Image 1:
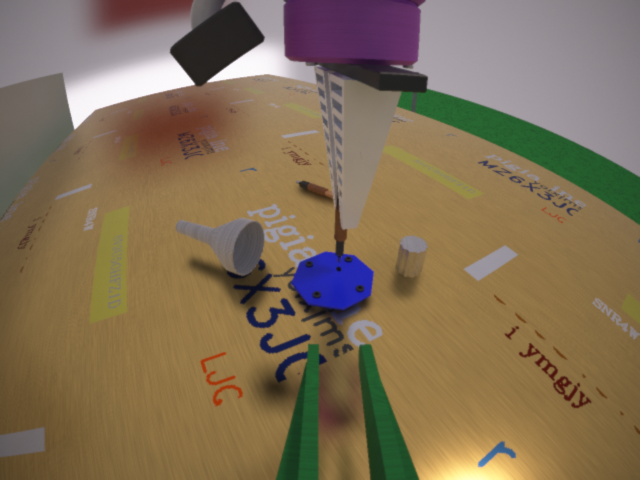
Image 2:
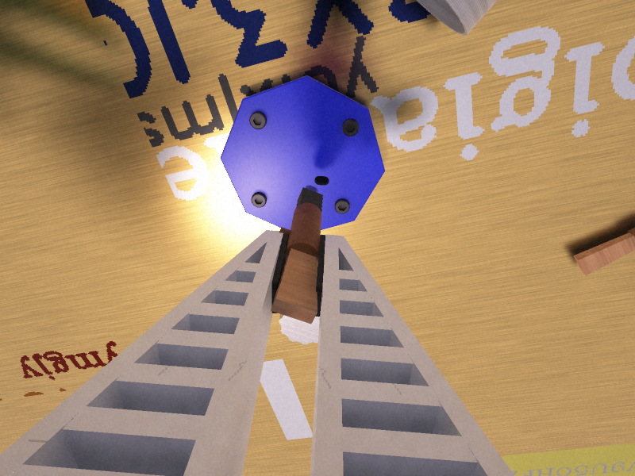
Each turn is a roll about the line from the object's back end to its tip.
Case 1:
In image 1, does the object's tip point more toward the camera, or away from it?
Away

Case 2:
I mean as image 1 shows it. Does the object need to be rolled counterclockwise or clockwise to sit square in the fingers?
Counterclockwise

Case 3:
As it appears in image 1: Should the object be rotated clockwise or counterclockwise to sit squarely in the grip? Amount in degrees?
Counterclockwise, 18°

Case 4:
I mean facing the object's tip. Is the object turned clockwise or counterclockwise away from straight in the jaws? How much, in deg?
Counterclockwise, 18°
